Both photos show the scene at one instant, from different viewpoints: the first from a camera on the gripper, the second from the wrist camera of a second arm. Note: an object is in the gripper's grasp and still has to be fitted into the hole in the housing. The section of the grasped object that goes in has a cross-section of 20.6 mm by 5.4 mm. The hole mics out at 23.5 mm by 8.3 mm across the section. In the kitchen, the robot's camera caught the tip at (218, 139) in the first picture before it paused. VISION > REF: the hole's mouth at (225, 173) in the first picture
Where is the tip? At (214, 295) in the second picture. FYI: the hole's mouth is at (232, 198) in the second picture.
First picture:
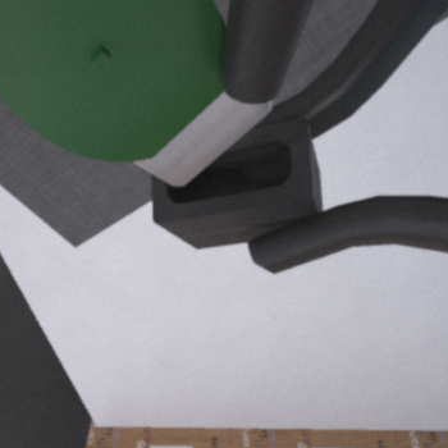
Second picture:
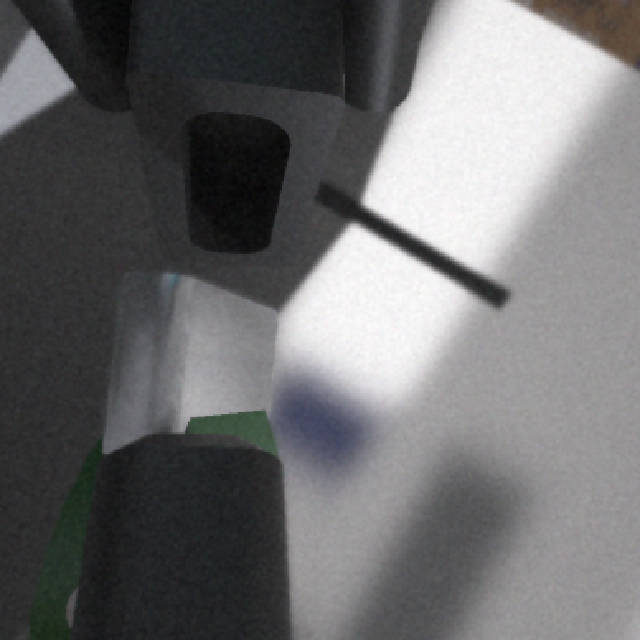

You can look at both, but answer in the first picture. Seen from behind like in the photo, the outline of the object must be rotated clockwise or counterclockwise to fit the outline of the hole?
clockwise
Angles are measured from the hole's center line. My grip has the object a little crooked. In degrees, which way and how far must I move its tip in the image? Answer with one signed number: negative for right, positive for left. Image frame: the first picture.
14°
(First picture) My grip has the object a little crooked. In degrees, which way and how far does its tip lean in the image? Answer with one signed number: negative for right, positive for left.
-14°
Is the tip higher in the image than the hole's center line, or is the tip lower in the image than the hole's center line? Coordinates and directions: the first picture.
Higher
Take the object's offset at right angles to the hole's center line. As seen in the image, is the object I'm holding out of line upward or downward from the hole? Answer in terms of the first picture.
upward
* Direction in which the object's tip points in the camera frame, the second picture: [0.10, -1.00, 0.02]
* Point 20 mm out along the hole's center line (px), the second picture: (227, 419)
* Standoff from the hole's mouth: 10.0 mm
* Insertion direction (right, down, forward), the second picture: [-0.02, -0.97, 0.24]
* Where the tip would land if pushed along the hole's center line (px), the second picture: (217, 186)
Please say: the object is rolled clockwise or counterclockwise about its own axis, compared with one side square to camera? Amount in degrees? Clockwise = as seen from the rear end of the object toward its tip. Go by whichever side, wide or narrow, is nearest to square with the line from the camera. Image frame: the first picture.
Clockwise, 16°
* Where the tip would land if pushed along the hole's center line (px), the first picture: (235, 164)
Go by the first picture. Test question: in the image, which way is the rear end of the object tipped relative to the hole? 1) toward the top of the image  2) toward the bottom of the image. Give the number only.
1
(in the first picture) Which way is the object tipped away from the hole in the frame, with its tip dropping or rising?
dropping
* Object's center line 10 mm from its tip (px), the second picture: (202, 416)
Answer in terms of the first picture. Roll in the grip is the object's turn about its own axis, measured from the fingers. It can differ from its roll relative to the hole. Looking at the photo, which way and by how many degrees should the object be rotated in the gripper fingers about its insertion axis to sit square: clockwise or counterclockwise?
clockwise, 25°
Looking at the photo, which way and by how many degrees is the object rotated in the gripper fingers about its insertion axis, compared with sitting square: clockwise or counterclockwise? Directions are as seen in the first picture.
counterclockwise, 25°
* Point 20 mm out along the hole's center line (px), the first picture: (184, 120)
